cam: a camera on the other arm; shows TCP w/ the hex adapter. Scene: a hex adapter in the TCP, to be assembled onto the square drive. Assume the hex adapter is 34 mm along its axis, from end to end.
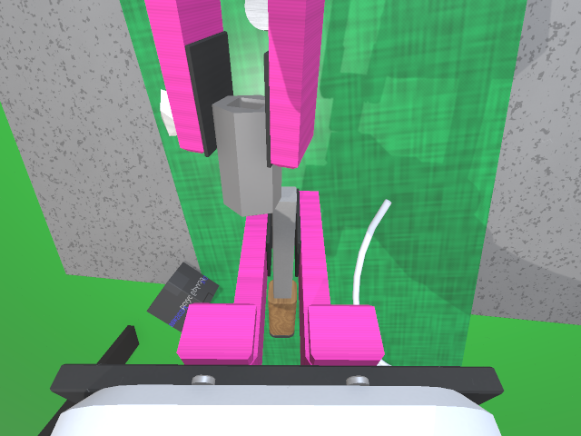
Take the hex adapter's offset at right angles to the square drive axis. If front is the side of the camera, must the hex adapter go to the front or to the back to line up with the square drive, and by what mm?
To the back, 8 mm.
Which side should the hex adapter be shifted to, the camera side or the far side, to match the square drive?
The far side, 8 mm.
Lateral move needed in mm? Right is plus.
12 mm
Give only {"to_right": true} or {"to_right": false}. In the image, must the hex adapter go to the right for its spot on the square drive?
{"to_right": true}
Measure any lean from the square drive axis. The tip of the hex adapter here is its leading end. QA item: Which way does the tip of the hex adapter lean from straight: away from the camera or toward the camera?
The tip leans 6° toward the camera.
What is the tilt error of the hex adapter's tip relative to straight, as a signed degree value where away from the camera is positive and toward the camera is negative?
-6°
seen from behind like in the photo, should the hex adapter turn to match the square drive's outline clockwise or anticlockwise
anticlockwise
